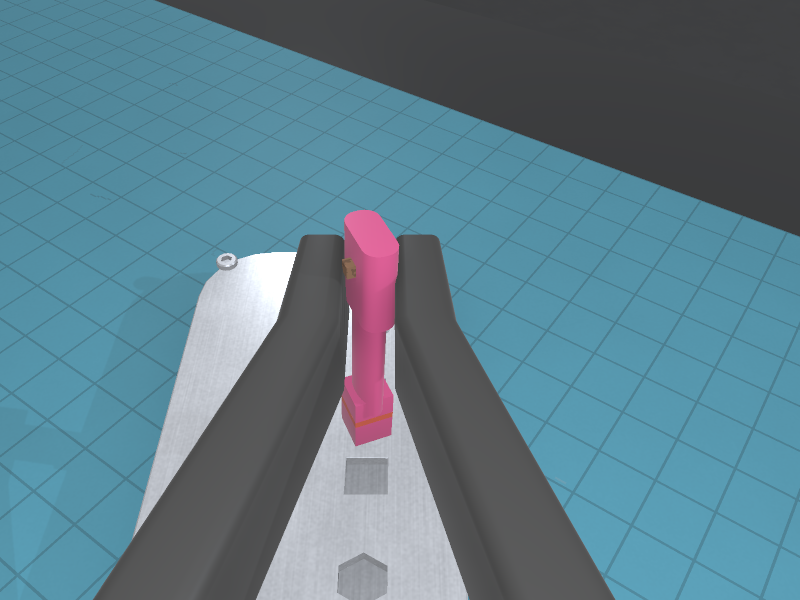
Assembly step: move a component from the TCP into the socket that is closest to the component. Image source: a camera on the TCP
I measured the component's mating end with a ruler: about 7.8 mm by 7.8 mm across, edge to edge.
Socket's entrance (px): [366, 475]
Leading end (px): [366, 427]
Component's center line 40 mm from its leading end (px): [370, 279]
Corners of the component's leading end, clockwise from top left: [341, 418], [376, 408], [391, 436], [355, 447]
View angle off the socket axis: 33 degrees
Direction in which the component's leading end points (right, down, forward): [-0.05, 0.74, 0.67]
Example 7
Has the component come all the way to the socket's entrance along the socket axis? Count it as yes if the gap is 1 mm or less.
No
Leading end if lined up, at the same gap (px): [365, 444]
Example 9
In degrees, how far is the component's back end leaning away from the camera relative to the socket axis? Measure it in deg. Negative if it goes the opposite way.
2
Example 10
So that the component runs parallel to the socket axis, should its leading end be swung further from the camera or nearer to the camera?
Further
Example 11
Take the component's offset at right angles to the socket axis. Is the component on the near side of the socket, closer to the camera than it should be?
No
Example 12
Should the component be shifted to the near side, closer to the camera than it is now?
Yes
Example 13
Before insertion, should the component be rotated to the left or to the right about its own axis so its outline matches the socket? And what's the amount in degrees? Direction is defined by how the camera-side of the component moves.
Left, 23 degrees
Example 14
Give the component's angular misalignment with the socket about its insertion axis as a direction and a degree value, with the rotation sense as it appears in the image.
anticlockwise 23 deg
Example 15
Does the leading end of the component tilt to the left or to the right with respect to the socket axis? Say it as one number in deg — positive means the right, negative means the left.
-2
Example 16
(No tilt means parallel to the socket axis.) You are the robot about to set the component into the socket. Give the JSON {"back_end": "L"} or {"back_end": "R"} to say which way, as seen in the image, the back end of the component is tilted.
{"back_end": "R"}
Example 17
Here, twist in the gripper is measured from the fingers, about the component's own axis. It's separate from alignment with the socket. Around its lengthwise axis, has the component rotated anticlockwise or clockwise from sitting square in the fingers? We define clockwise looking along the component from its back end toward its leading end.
Anticlockwise
